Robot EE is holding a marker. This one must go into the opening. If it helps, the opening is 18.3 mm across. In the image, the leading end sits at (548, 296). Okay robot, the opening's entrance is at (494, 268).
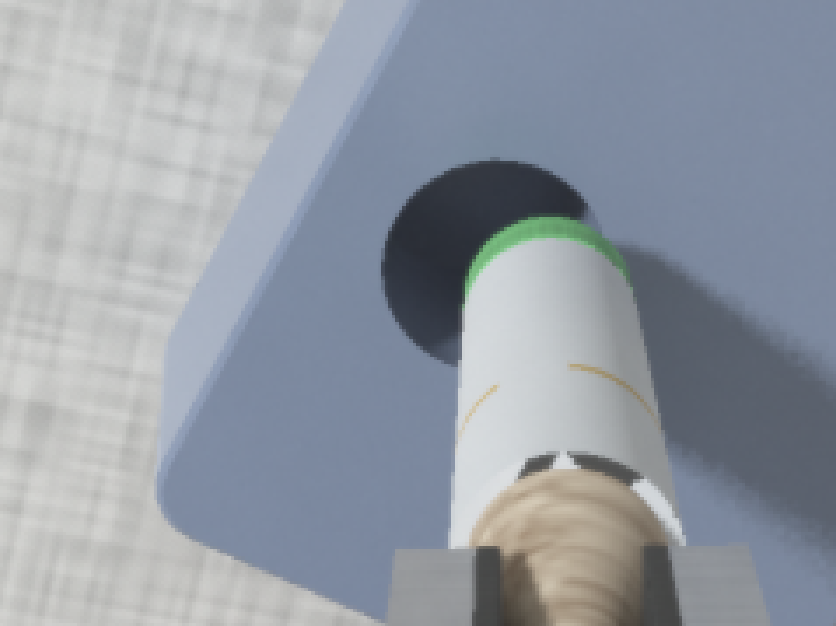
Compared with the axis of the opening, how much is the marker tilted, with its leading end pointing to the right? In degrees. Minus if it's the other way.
3
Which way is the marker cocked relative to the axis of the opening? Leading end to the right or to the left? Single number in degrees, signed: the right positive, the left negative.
3
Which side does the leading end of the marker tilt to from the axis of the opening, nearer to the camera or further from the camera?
Further
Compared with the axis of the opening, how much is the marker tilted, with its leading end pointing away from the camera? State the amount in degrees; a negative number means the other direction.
9
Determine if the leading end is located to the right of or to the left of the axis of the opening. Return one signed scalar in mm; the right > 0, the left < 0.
3.5
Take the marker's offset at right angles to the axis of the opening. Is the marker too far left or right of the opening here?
right
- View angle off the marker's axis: 14 degrees
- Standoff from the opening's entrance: 7.6 mm
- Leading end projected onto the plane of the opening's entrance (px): (538, 262)
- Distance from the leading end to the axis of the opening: 3.6 mm
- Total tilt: 9 degrees
